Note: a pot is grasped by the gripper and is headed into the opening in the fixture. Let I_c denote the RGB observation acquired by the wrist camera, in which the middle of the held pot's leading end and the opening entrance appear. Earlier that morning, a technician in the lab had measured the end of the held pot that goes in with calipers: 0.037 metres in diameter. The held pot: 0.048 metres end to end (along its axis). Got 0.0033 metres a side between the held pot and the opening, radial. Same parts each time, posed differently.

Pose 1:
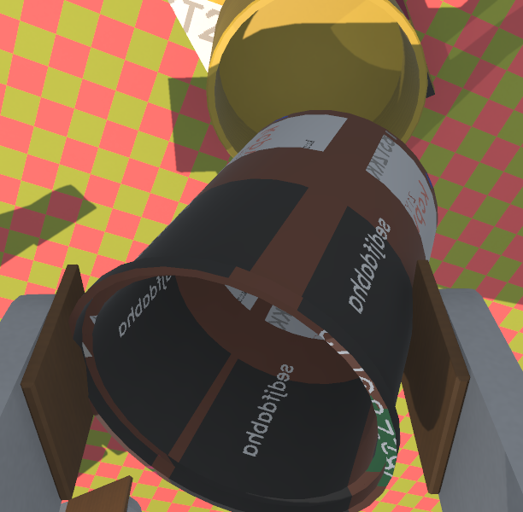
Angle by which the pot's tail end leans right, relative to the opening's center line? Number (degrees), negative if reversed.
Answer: -21.0
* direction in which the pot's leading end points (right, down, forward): [0.35, -0.56, 0.75]

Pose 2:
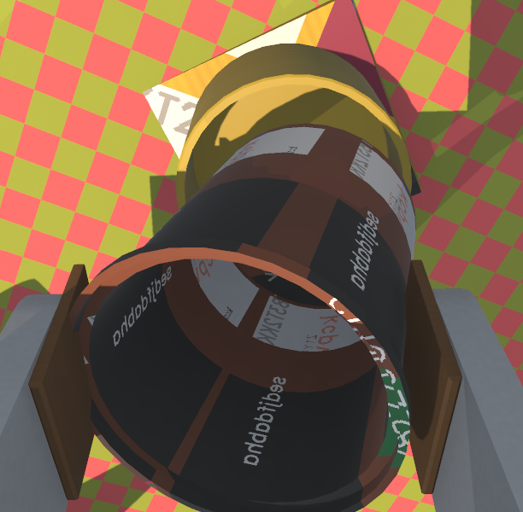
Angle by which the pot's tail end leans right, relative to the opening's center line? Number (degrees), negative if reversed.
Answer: -16.4
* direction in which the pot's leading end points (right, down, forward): [0.27, -0.49, 0.83]

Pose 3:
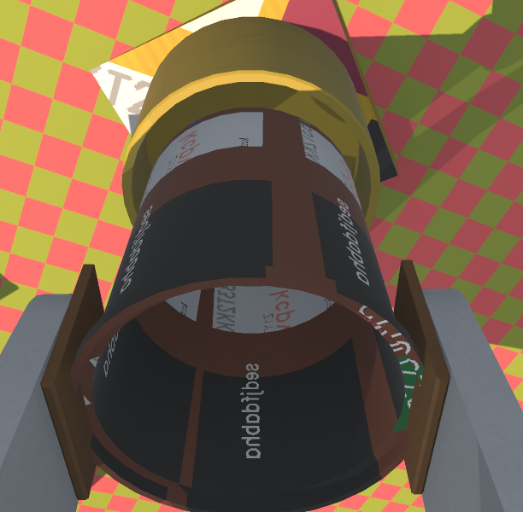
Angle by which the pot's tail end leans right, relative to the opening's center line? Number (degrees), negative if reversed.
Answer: 0.0
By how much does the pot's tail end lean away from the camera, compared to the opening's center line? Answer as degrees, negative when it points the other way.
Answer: 0.0
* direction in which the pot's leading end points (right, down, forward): [-0.02, -0.59, 0.80]

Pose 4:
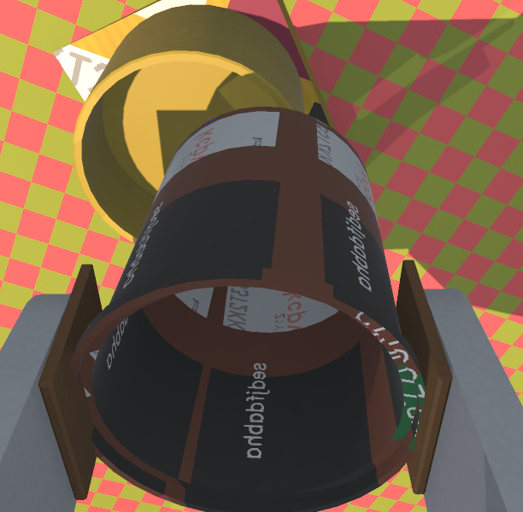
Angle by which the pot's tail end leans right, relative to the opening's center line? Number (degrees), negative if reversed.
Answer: -2.5
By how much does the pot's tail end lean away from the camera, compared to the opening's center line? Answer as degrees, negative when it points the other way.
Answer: +0.6
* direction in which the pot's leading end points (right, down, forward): [0.05, -0.60, 0.80]

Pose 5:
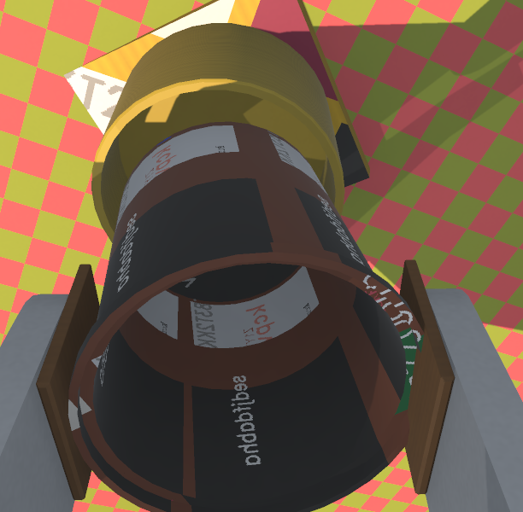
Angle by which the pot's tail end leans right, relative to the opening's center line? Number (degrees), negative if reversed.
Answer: +6.4
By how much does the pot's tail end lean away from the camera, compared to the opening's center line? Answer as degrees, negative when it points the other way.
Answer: -6.8
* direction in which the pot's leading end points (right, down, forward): [-0.14, -0.51, 0.85]

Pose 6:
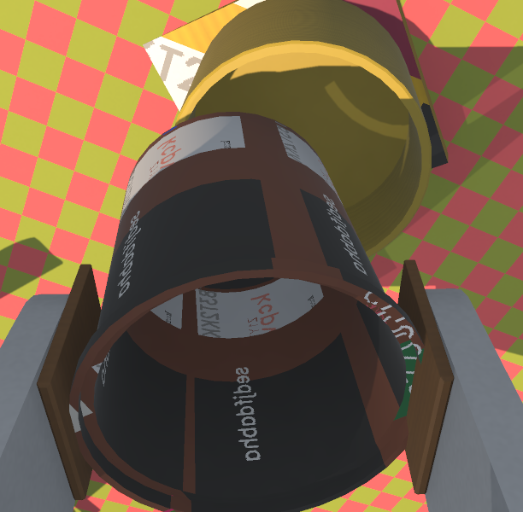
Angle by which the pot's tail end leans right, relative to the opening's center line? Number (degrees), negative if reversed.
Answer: +9.7
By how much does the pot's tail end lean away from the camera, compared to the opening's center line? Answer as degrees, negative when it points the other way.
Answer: -2.3
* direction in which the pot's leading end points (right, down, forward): [-0.11, -0.57, 0.82]

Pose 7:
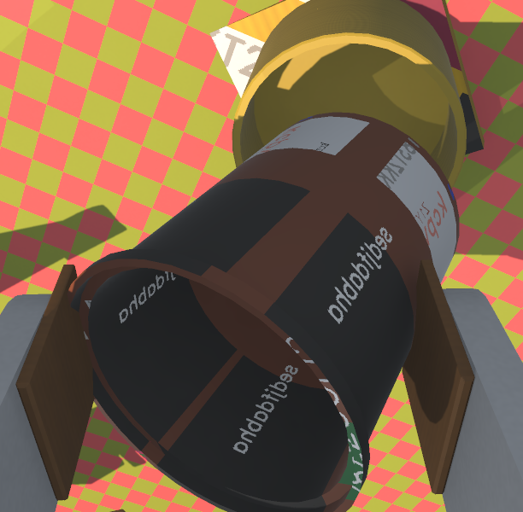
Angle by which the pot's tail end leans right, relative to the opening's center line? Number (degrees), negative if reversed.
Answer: -21.3
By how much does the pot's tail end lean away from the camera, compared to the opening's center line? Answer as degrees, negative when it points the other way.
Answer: +0.3
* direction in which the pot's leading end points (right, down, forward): [0.48, -0.54, 0.69]

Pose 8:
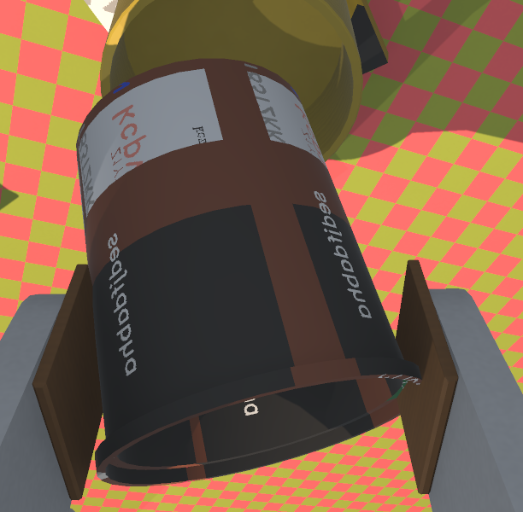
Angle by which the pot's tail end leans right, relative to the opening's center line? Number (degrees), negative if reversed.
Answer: +14.4
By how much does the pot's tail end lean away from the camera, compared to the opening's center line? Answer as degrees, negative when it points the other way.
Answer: +14.1
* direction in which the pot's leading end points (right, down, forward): [-0.25, -0.86, 0.45]
